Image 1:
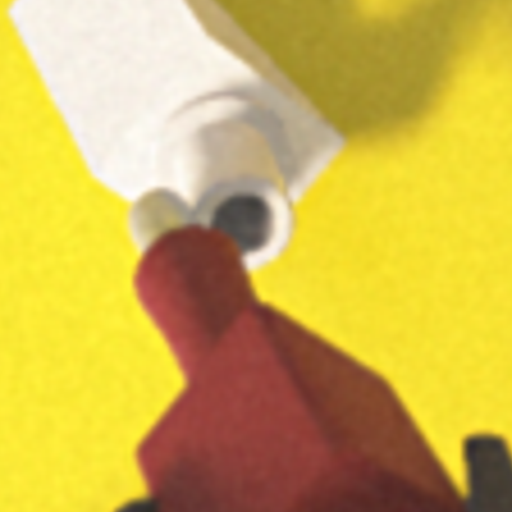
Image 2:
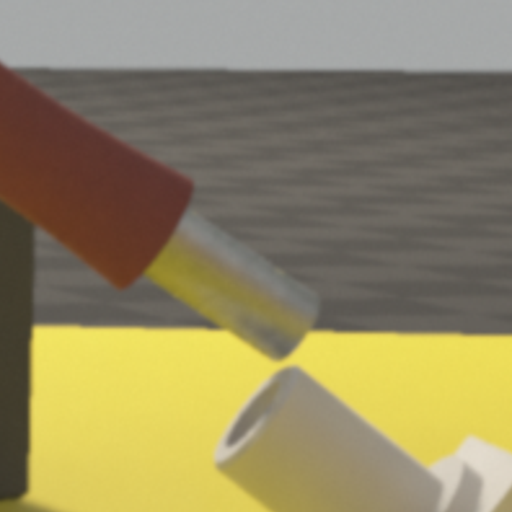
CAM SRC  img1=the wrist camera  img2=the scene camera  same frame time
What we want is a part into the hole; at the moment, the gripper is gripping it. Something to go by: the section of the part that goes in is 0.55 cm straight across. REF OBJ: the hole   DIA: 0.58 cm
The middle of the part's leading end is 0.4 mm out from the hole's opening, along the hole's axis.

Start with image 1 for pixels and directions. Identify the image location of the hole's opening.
(244, 224)
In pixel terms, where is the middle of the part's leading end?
(158, 216)
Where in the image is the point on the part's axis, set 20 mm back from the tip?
(212, 320)
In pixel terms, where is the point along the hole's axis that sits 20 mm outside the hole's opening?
(279, 331)
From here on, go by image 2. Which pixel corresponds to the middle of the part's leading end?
(297, 330)
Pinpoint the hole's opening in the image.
(252, 414)
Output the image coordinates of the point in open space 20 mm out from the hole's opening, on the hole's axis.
(23, 233)
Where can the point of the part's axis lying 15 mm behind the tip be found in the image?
(121, 211)
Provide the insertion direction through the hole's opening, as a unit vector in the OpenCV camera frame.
[0.77, 0.61, 0.17]
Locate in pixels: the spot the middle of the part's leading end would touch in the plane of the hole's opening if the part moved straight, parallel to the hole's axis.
(301, 333)
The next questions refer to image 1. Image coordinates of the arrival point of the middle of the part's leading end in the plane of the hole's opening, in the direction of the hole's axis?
(158, 214)
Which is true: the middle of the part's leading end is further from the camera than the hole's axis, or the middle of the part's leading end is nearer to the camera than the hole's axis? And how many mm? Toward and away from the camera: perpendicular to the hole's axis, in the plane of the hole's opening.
Nearer, 3.0 mm
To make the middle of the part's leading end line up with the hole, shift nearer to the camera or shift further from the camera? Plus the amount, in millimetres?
Further, 3.0 mm
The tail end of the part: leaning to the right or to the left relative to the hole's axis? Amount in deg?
Right, 6°
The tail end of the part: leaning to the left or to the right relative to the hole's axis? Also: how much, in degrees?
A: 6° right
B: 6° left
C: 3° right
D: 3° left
A
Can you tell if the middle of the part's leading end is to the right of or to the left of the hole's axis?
Left
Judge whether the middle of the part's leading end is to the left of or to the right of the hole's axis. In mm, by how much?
Left, 6.7 mm
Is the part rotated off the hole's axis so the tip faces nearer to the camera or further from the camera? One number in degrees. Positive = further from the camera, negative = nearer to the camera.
-1
